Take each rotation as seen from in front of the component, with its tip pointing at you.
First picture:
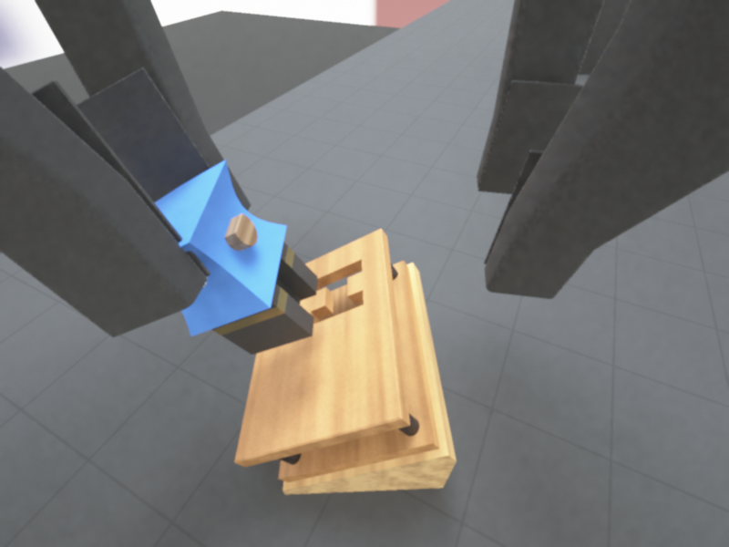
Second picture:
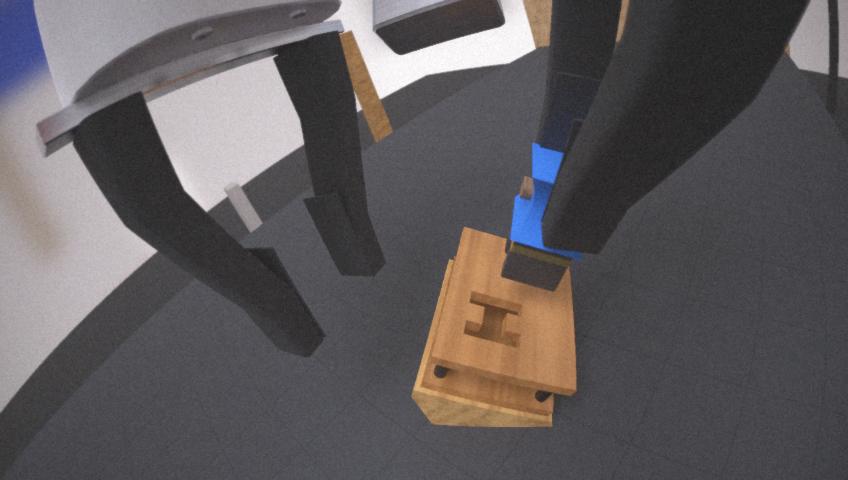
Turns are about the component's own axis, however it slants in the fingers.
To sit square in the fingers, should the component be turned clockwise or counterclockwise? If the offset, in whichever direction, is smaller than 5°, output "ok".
Clockwise
